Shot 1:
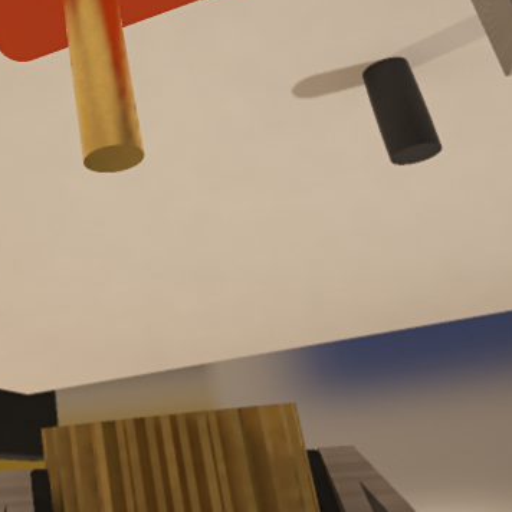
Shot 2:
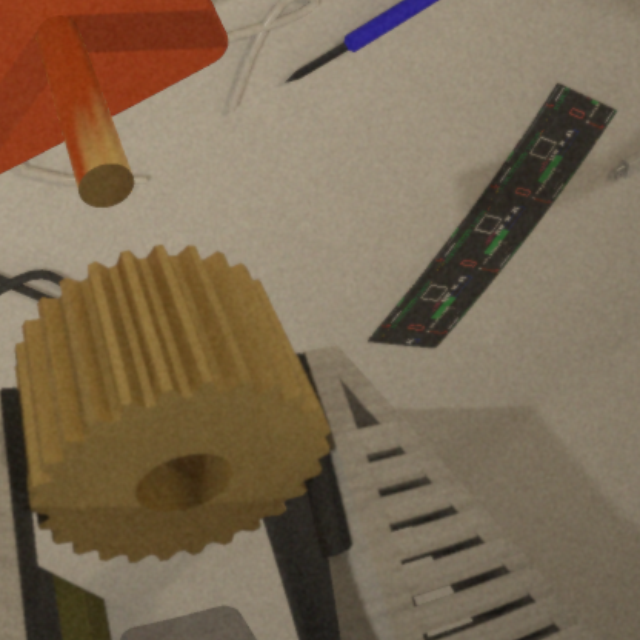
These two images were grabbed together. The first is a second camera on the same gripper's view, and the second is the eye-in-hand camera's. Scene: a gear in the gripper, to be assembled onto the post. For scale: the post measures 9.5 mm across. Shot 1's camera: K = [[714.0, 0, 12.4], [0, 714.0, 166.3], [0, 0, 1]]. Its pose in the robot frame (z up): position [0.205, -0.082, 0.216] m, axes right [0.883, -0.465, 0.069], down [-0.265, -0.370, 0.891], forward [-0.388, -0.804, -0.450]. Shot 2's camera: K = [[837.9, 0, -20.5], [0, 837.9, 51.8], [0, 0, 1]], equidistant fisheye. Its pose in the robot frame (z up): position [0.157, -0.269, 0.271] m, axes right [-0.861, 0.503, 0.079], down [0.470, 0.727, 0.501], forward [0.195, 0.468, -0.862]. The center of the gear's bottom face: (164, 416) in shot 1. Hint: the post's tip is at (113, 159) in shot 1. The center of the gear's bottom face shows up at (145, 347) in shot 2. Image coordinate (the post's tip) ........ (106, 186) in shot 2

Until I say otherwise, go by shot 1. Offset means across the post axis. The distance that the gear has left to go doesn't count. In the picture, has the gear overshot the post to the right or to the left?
It has overshot to the right.
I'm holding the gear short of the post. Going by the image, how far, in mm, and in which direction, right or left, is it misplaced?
1.7 mm, right
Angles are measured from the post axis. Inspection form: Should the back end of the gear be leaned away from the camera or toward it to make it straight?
The back end should be leaned 6° toward the camera.
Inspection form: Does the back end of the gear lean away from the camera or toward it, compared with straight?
The back end leans 6° away from the camera.
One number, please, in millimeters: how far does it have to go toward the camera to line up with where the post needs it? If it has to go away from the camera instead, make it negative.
+4.3 mm
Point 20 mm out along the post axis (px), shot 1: (132, 282)
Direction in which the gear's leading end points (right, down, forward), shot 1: [-0.09, -0.93, 0.36]
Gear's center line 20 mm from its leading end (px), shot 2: (180, 467)
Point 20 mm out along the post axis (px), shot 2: (132, 270)
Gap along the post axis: 38.0 mm
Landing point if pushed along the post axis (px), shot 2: (92, 169)
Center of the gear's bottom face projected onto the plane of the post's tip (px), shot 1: (126, 169)
